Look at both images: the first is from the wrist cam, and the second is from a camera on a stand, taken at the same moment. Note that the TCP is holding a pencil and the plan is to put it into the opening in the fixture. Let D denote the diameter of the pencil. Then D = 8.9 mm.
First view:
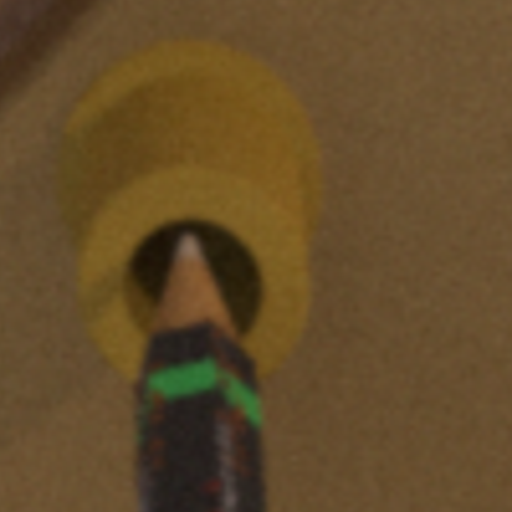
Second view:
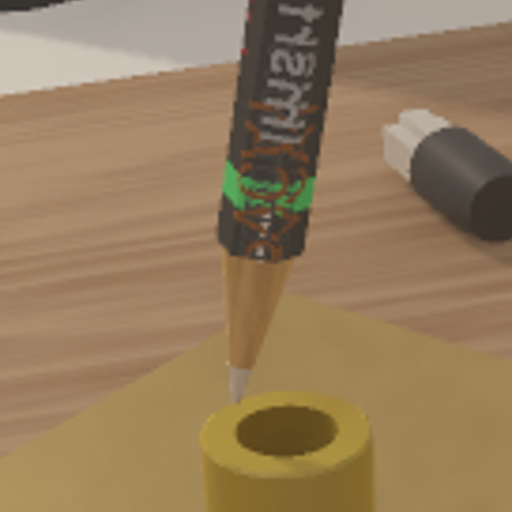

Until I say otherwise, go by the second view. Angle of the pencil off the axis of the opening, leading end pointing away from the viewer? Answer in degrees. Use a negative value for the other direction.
-2
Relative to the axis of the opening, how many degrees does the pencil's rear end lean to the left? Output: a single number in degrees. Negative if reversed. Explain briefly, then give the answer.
Leading end at (235,401)
30 mm back along its center line: (277,126)
If it were straight, that would be at (218,128)
The difference has a component of 58.3 px to the right
At about 10.43 px/mm, that's 58.3 / 10.43 = 5.6 mm
Its rear end leans asin(5.6 / 30) = 11° that way, so its leading end points to the left
Answer: -11
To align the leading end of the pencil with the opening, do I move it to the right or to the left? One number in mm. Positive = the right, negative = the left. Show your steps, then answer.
Leading end at (235,401), opening at (286,430)
Gap along the axis ≈ 4.1 mm
Pushed straight in, it lands at (237,436)
Its miss has a component of 48.5 px to the left
Scale that way ≈ 9.64 px/mm
Offset = 48.5 / 9.64 = 5.0 mm
Answer: +5.0
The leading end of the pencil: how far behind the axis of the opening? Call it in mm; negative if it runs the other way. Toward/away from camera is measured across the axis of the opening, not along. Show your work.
The second view: leading end at (235,401), opening at (286,430)
The first view: leading end at (188,241), opening at (193,289)
Let g be the gap along the axis, d the offset away from the second view's camera, and s the offset to the right in the second view
s ≈ -5.0 mm
In the second view it looks 3.2 mm out along the axis: 0.87 g + 0.5 d + 0.01 s = 3.2
In the first view it looks -0.3 mm across the axis (right is positive): 1.0 d - 0.09 s = -0.3
Solving: g = 4.2 mm, d = -0.8 mm
Answer: -0.8
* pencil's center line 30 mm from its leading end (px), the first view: (200,478)
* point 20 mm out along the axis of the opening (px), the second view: (277,255)
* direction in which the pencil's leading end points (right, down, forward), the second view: [-0.11, 0.90, 0.43]
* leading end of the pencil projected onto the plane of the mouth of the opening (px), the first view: (187,222)
